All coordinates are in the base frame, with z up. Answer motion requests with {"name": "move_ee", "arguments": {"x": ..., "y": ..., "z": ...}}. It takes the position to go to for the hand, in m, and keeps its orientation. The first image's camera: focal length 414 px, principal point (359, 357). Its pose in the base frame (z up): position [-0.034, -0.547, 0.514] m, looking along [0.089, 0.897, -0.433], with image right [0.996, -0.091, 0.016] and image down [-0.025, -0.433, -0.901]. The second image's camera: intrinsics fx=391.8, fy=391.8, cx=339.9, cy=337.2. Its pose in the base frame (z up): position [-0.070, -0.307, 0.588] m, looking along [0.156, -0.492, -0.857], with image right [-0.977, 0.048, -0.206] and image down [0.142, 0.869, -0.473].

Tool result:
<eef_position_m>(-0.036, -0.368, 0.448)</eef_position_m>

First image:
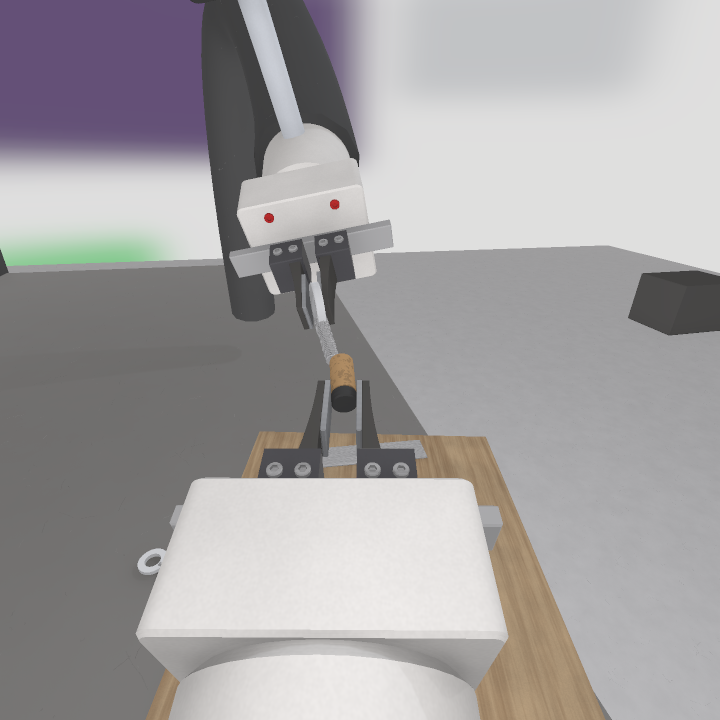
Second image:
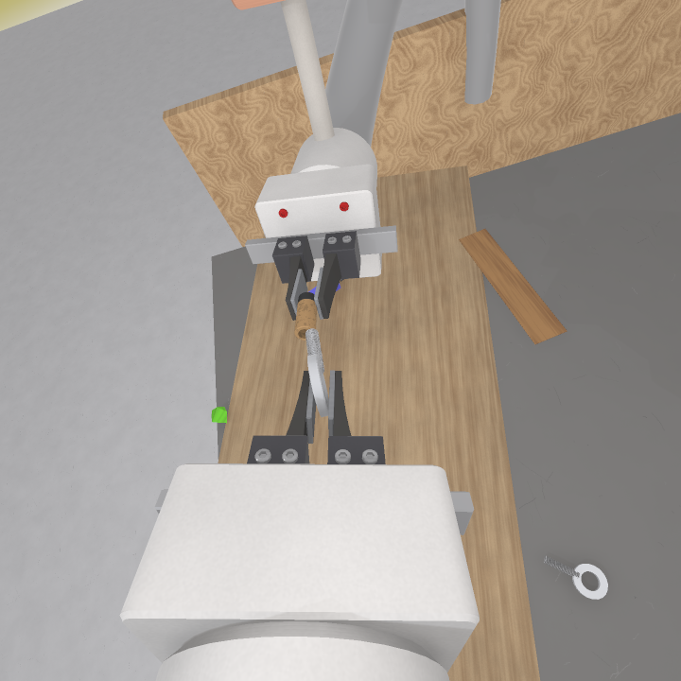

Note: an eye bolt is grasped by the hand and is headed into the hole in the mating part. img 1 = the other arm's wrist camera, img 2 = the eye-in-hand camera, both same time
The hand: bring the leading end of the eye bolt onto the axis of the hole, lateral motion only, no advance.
{"name": "move_ee", "arguments": {"x": -0.033, "y": -0.368, "z": 0.448}}
